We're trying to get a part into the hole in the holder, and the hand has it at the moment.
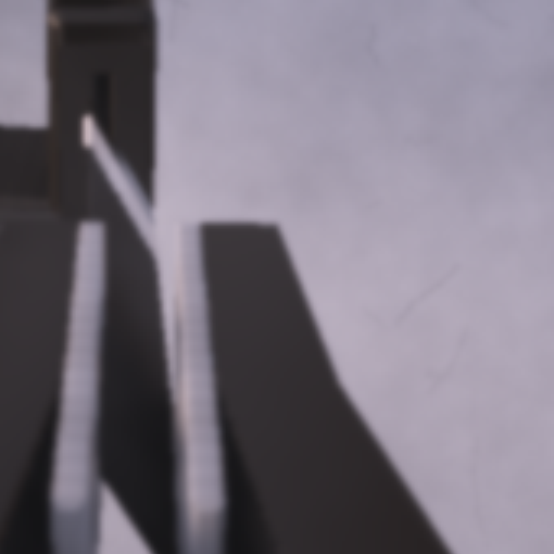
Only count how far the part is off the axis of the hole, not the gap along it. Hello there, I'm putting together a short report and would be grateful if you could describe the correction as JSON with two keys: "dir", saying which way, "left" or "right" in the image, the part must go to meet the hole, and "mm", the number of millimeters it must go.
{"dir": "left", "mm": 1.7}

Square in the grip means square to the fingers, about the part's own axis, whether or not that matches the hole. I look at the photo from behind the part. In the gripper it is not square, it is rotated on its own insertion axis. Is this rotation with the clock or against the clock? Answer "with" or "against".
against

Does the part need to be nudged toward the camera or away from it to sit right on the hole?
Away from it

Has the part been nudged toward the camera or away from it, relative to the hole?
Toward it

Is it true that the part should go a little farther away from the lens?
Yes

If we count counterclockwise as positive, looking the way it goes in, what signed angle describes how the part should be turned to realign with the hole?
-26°
